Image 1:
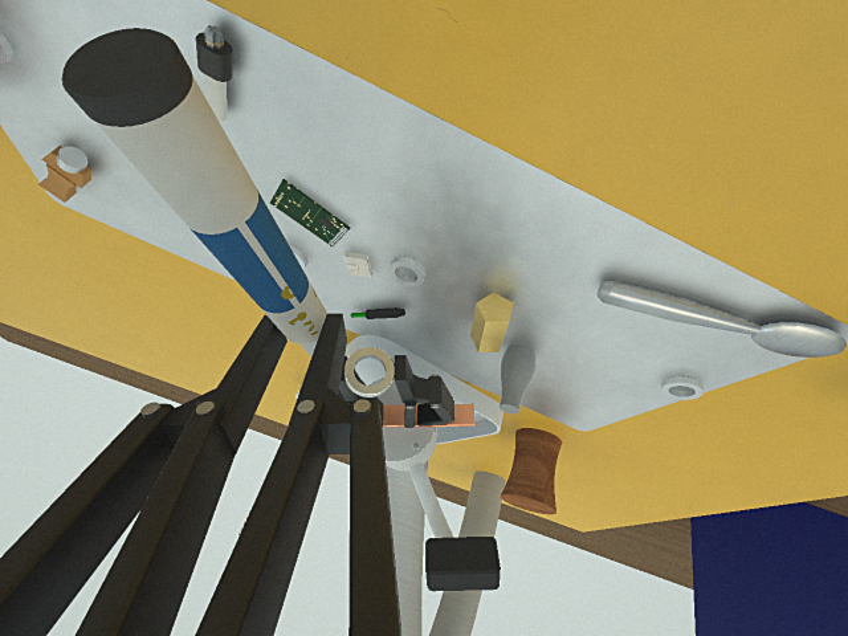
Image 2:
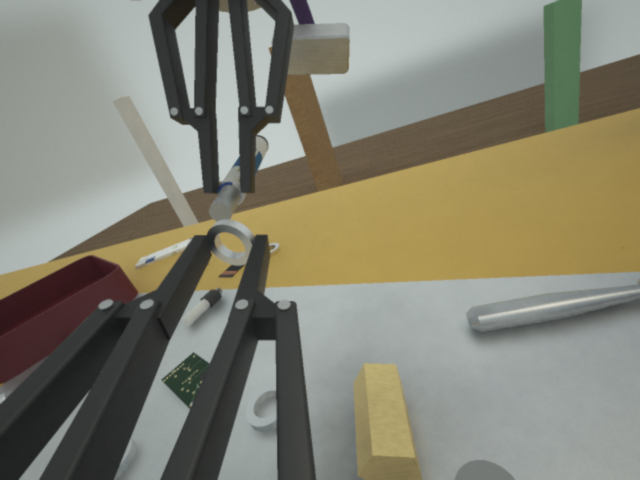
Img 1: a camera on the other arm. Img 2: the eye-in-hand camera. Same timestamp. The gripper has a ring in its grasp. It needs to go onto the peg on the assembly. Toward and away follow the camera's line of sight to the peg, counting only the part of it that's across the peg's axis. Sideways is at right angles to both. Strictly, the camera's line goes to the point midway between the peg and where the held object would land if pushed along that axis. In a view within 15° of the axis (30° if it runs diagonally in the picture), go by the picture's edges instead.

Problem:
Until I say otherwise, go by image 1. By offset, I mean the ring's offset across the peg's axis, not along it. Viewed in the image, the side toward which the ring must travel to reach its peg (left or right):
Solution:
Left
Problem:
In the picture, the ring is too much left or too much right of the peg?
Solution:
Too much right
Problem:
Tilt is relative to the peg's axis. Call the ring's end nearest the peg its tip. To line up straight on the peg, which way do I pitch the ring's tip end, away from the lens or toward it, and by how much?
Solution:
Away from the lens, 7°
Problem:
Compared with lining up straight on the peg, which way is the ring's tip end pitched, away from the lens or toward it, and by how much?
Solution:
Toward the lens, 7°
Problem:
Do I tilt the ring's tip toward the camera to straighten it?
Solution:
No.
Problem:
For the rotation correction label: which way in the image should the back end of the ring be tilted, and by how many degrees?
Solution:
Right, 10°
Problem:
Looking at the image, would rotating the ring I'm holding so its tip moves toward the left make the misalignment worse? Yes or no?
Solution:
No
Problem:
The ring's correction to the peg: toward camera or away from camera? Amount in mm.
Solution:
Away from camera, 10.1 mm.
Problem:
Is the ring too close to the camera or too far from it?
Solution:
Too close
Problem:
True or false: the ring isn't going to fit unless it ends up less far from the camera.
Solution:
False
